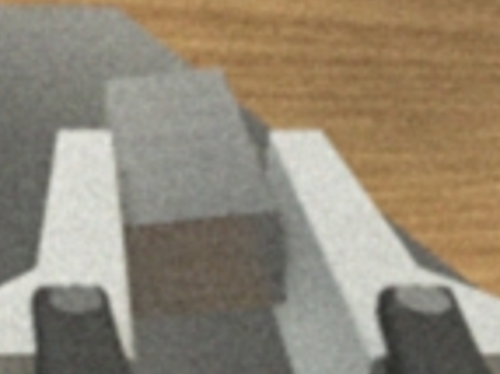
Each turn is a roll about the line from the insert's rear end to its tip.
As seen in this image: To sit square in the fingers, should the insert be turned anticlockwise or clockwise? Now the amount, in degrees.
clockwise, 6 degrees
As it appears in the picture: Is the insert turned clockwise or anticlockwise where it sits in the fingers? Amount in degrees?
anticlockwise, 6 degrees
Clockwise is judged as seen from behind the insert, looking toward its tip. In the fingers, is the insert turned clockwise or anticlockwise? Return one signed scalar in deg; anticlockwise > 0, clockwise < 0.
6
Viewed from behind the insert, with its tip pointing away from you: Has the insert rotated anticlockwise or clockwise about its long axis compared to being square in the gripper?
anticlockwise
